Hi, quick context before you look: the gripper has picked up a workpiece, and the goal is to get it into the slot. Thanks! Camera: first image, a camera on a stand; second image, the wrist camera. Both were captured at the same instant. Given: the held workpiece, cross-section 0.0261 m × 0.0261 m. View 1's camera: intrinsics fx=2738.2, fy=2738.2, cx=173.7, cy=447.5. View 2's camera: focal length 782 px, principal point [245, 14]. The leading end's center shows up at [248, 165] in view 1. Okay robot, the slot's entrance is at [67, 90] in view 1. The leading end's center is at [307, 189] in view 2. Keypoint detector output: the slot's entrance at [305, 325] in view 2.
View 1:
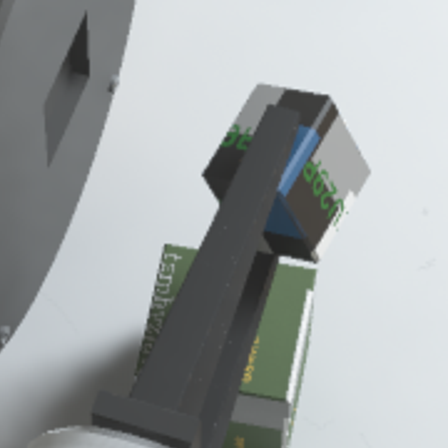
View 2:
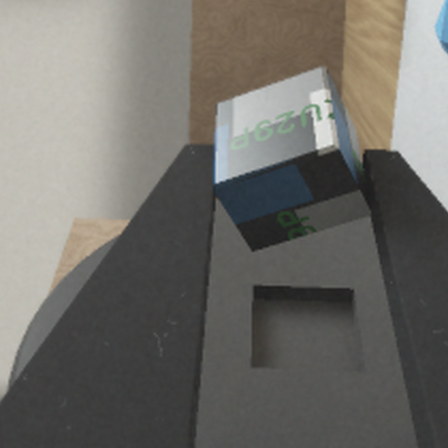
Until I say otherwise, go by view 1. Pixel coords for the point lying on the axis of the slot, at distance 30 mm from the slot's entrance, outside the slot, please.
[192, 129]
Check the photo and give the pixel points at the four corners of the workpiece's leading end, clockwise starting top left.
[254, 87], [294, 157], [243, 242], [201, 173]
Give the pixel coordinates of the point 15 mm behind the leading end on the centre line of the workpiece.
[304, 176]
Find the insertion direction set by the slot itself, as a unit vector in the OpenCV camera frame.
[-0.94, -0.31, 0.15]
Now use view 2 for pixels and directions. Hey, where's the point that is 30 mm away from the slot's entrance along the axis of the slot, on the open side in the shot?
[313, 228]
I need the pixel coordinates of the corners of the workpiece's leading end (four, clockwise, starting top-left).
[254, 167], [353, 134], [369, 215], [257, 250]
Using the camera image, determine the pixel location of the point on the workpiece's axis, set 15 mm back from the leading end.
[281, 142]
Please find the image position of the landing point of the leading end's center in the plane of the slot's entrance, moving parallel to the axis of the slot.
[296, 344]
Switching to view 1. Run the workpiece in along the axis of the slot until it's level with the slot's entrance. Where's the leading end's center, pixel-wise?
[57, 105]
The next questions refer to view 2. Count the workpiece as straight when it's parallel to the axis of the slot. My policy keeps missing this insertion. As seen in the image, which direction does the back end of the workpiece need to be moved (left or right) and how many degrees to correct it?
Right, 24 degrees
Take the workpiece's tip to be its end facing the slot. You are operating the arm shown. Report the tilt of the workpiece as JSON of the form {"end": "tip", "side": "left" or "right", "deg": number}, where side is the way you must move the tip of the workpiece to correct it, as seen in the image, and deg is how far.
{"end": "tip", "side": "left", "deg": 24}
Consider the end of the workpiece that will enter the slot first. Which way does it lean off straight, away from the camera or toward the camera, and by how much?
Away from the camera, 12°
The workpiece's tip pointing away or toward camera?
away
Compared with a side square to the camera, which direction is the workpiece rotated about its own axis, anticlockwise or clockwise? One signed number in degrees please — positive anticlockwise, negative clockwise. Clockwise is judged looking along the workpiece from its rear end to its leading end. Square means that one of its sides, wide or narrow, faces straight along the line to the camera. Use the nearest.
-16
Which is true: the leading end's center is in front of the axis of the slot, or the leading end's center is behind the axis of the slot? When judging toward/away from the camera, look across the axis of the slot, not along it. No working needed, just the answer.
in front
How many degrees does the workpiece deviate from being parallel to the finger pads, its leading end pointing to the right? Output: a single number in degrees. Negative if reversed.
25
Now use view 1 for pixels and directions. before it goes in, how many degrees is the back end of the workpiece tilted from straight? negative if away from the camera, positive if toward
+26°
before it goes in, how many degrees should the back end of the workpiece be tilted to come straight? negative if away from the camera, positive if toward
-26°
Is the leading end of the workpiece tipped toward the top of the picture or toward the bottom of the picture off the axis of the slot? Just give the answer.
down
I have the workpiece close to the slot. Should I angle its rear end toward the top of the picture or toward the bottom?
Bottom
